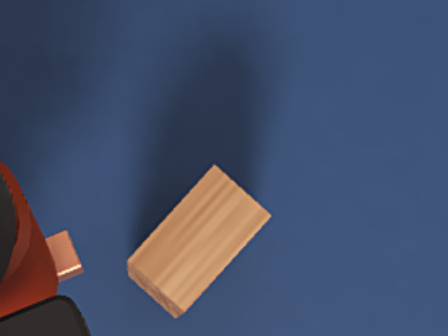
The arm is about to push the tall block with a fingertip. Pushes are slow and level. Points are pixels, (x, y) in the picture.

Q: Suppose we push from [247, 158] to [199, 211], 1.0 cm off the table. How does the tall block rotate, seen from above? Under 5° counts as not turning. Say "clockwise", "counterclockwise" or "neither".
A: counterclockwise
